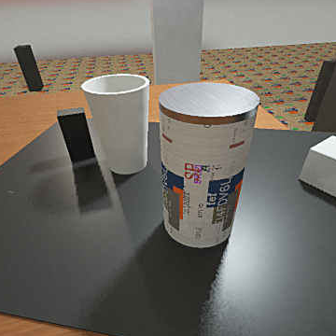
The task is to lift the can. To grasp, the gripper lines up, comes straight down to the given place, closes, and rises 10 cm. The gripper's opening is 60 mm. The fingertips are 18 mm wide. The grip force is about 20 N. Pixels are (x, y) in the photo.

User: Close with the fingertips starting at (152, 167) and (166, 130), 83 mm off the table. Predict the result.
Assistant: It slips out as the fingers close.
